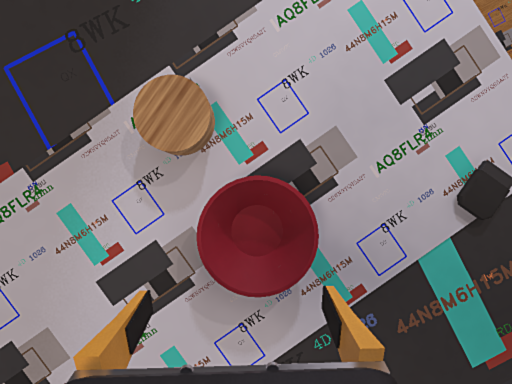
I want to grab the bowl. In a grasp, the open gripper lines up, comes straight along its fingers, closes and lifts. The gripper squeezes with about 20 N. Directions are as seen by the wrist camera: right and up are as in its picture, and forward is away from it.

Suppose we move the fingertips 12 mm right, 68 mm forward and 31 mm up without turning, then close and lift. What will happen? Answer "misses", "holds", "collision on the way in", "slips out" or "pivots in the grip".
holds

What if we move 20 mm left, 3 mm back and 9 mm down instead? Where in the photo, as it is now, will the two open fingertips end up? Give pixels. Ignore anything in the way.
(117, 317) and (290, 313)

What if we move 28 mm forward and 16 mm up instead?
(168, 262) and (311, 259)
